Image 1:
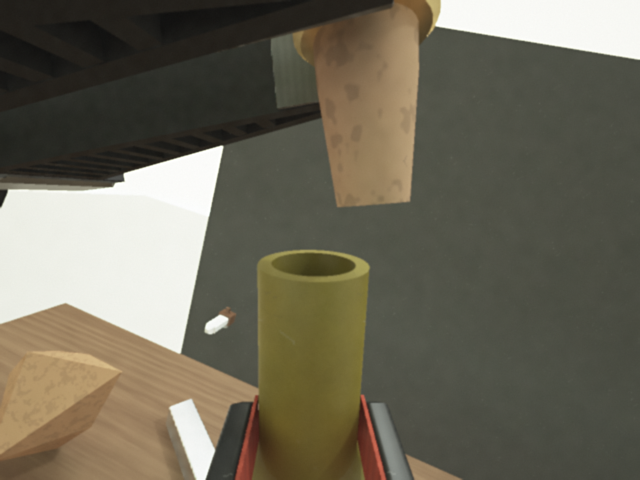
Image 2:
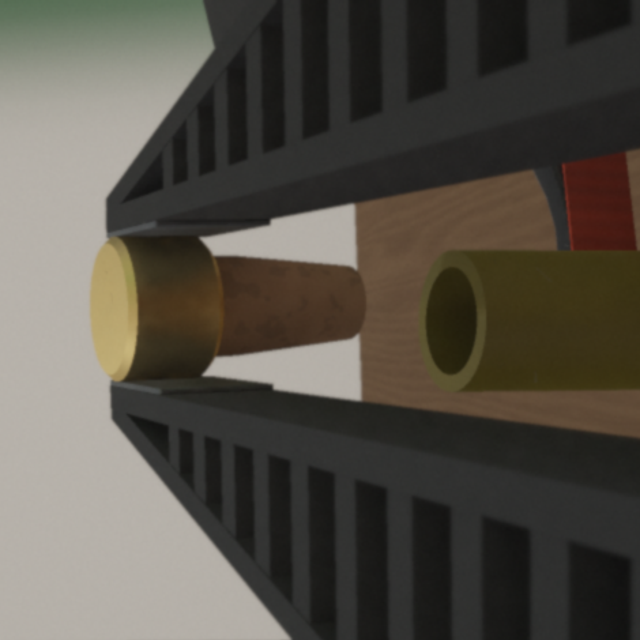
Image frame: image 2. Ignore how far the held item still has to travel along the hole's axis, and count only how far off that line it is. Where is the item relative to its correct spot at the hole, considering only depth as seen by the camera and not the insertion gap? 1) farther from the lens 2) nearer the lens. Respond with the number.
1

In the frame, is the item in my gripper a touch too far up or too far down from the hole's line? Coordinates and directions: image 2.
up

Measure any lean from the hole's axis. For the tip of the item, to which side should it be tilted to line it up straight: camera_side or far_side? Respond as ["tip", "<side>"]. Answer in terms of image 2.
["tip", "camera_side"]

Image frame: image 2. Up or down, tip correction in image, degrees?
Down 2°
